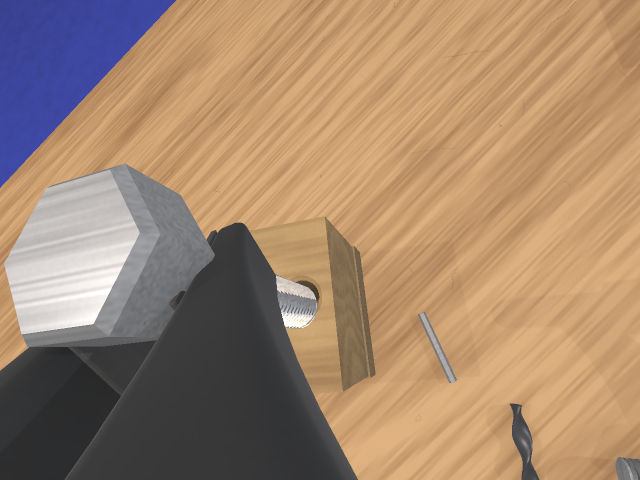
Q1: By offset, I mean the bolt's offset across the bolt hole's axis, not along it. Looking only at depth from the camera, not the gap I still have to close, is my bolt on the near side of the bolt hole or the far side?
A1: It's on the near side.

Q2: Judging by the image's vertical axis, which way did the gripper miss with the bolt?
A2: Down

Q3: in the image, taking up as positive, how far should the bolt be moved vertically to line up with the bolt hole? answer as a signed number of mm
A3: +3.7 mm
